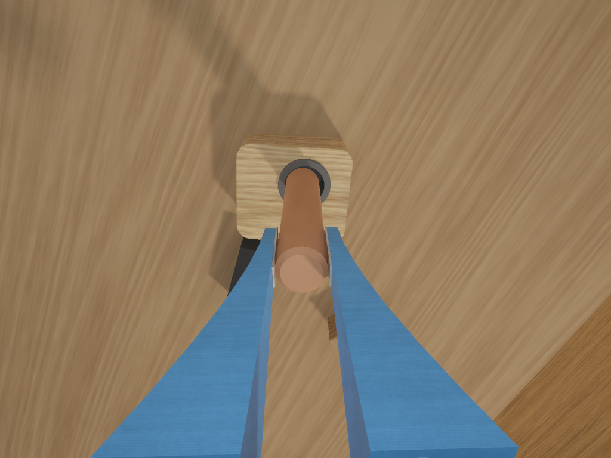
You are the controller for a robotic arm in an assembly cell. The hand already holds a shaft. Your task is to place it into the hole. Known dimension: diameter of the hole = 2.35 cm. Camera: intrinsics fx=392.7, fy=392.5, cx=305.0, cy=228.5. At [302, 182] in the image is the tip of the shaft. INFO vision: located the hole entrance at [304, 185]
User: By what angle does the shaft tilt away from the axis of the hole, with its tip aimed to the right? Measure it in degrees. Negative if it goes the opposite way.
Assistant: 0
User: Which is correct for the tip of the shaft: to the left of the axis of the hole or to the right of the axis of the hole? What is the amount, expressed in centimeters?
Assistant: Left, 0.11 cm
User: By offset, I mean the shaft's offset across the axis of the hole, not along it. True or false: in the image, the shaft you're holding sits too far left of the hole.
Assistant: True
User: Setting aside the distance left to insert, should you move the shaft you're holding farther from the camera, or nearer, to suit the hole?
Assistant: Farther
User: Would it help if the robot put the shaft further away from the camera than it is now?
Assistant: Yes
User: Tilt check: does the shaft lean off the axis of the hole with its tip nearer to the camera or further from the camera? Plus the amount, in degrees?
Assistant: 0°
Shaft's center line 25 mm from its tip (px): [302, 197]
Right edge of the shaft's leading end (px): [315, 182]
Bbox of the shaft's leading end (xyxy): [289, 170, 315, 194]
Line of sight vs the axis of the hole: 18°
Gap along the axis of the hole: 0.02 cm
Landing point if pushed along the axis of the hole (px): [302, 182]
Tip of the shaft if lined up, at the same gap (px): [304, 185]
